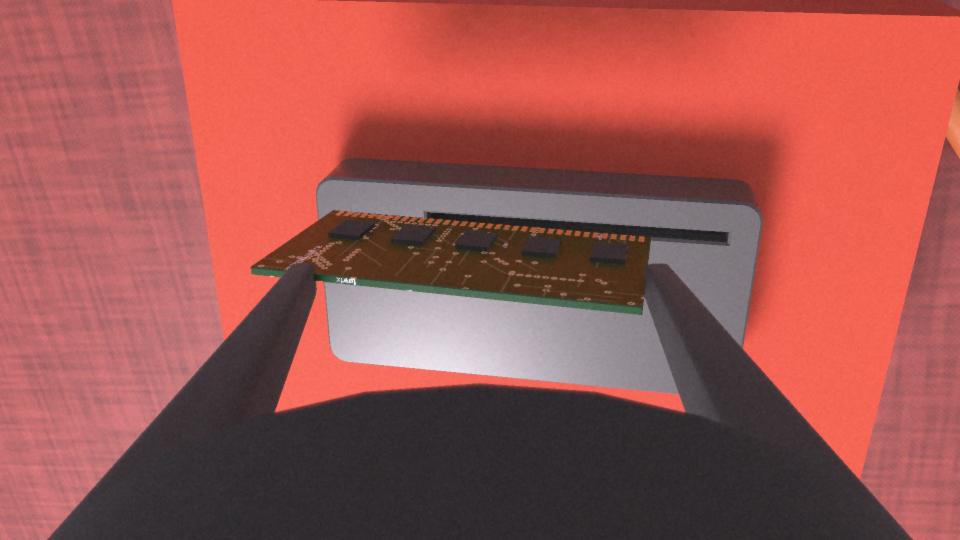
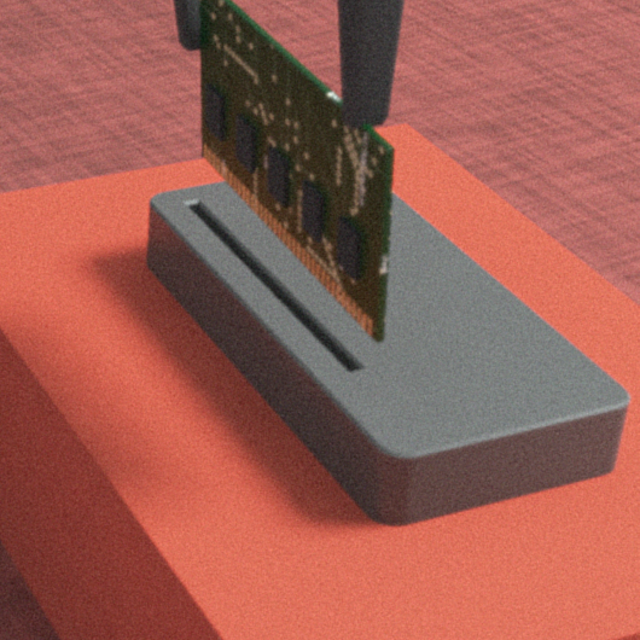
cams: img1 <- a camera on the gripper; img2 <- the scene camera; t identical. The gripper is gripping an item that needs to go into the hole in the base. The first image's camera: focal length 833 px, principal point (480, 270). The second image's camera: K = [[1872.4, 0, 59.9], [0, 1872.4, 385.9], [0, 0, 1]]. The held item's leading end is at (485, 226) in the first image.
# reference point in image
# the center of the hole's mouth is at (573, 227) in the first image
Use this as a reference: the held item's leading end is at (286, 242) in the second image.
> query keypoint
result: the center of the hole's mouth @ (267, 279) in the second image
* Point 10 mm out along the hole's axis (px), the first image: (569, 243)
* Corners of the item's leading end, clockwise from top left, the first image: (339, 210), (643, 236), (643, 243), (339, 216)
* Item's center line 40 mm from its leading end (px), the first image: (439, 286)
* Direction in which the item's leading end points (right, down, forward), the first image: [0.22, -0.33, 0.92]
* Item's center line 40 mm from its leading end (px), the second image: (289, 63)
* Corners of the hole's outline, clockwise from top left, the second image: (187, 203), (198, 201), (360, 365), (348, 368)
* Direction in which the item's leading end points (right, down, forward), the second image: [0.06, 0.78, 0.62]
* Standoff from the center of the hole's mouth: 20.1 mm
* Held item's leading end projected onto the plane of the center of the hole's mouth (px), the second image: (278, 328)
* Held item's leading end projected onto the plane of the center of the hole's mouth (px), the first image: (499, 195)
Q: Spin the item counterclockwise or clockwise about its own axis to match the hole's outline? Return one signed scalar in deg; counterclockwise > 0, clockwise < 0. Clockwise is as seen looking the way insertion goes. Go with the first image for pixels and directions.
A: 0
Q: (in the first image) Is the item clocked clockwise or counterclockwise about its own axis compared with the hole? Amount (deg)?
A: 0 degrees
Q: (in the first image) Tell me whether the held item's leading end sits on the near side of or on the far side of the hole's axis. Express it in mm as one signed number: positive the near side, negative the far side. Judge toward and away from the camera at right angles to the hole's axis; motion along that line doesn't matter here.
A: 2.4
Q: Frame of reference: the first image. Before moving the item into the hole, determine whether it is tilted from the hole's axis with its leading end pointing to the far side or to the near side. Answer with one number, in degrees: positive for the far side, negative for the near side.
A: 5
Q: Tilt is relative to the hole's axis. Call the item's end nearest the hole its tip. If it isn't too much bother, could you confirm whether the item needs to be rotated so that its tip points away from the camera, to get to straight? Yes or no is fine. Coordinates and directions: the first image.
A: No
